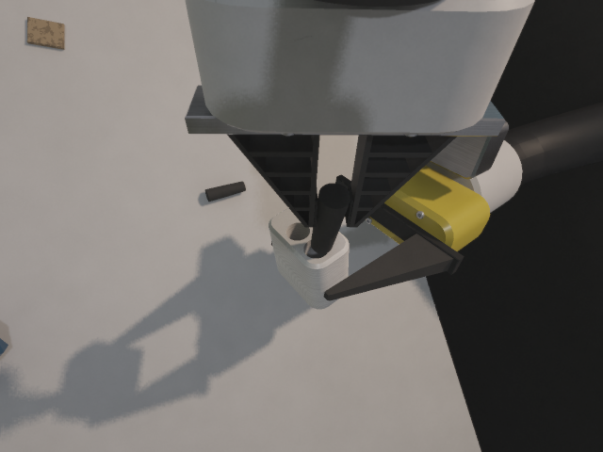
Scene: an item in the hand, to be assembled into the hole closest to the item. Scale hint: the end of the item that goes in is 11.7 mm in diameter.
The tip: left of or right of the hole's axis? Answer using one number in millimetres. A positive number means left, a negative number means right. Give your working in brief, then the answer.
Tip at (321, 244), hole at (316, 248)
Gap along the axis ≈ 3.5 mm
Pushed straight in, it lands at (321, 248)
Its miss has a component of 5.6 px right
Scale that way ≈ 2.1 px/mm
Offset = 5.6 / 2.1 = 2.7 mm
So: -2.7

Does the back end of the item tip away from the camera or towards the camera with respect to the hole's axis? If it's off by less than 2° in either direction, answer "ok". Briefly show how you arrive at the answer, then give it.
Tip at (321, 244)
30 mm back along its center line: (331, 207)
If it were straight, that would be at (318, 197)
The difference has a component of 9.1 px towards the camera
At about 1.73 px/mm, that's 9.1 / 1.73 = 5.3 mm
Its back end leans asin(5.3 / 30) = 10° that way, so its tip points away from the camera
So: Towards

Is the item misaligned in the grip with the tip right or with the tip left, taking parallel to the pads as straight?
Left

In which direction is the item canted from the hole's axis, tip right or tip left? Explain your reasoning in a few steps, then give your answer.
Tip at (321, 244)
30 mm back along its center line: (331, 207)
If it were straight, that would be at (318, 197)
The difference has a component of 11.9 px right
At about 2.49 px/mm, that's 11.9 / 2.49 = 4.8 mm
Its back end leans asin(4.8 / 30) = 9° that way, so its tip points left
So: Left

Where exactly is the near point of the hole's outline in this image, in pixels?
(316, 258)

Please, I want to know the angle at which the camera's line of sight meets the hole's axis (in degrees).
39°

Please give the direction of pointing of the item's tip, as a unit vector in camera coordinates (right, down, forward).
[-0.09, 0.54, 0.84]
